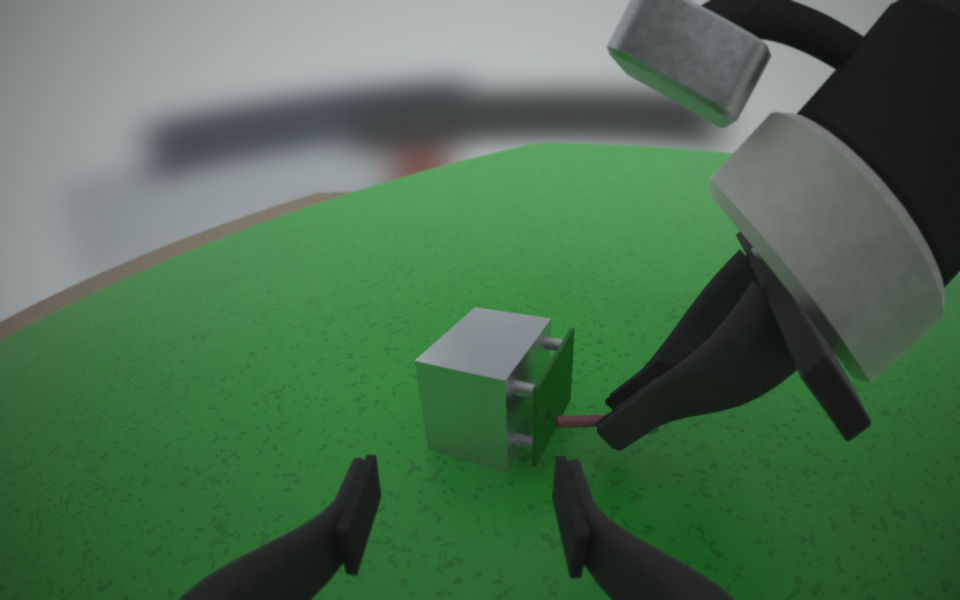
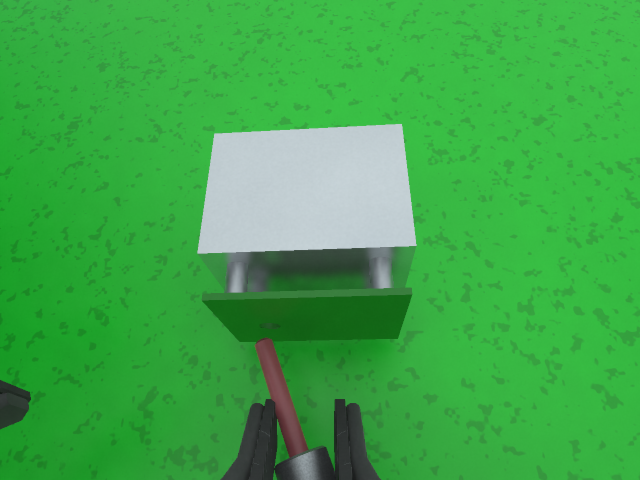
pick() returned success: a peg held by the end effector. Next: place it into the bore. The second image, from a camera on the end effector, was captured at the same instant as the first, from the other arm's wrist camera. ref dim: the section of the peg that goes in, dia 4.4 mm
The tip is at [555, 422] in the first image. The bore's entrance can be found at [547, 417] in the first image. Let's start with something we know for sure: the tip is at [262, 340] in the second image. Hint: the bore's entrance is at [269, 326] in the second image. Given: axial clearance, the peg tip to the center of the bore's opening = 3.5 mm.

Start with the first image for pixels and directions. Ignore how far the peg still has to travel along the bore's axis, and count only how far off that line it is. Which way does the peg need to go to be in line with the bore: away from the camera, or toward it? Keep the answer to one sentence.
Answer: It needs to go away from the camera.

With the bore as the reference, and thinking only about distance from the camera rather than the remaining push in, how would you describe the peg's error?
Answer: Closer to the camera than the target

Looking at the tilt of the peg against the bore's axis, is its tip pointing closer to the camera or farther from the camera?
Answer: Closer

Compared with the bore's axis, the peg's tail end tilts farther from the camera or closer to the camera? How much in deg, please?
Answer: 16 degrees farther
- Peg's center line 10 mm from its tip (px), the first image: [584, 421]
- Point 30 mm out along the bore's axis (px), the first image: [632, 433]
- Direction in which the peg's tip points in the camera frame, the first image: [-0.99, 0.03, 0.10]
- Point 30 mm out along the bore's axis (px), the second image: [262, 463]
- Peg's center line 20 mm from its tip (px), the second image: [289, 423]
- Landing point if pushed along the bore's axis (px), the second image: [263, 326]
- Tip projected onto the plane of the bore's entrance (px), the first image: [546, 420]
